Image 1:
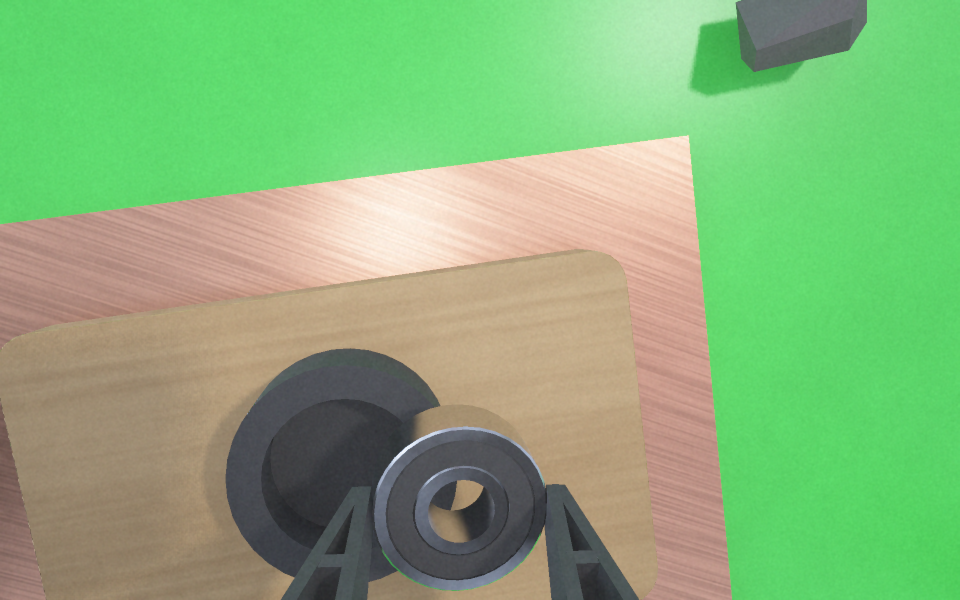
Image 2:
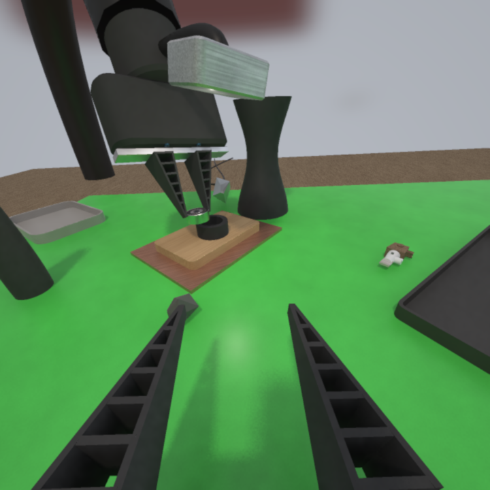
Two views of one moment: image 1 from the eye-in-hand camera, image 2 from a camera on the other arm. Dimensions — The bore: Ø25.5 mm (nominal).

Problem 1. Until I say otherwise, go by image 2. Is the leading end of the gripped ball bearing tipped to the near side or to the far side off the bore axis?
near side
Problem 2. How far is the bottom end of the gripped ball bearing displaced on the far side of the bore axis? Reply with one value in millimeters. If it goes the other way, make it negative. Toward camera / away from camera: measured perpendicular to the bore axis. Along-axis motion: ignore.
-9.6
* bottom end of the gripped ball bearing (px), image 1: x=453, y=481
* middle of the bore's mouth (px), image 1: x=344, y=477
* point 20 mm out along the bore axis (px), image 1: x=336, y=531
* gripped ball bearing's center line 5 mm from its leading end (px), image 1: x=457, y=496
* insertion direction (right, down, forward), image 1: [-0.13, -0.11, 0.98]
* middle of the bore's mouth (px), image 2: x=211, y=220
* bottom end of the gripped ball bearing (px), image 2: x=198, y=219
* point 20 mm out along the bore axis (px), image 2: x=209, y=203
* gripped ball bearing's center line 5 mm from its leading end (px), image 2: x=197, y=215
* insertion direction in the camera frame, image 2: [0.05, 0.86, 0.51]
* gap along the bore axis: 7.2 mm
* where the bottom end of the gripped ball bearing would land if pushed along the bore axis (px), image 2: x=199, y=226
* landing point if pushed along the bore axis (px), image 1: x=449, y=465
